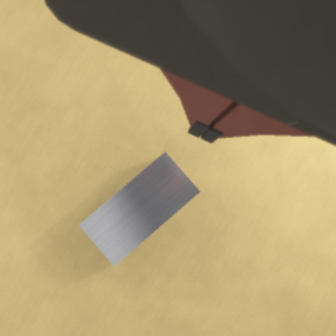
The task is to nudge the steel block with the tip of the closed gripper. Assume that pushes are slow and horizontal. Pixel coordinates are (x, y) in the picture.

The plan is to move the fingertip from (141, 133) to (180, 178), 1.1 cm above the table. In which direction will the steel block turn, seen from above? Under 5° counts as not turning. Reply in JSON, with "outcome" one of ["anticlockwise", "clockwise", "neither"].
{"outcome": "clockwise"}
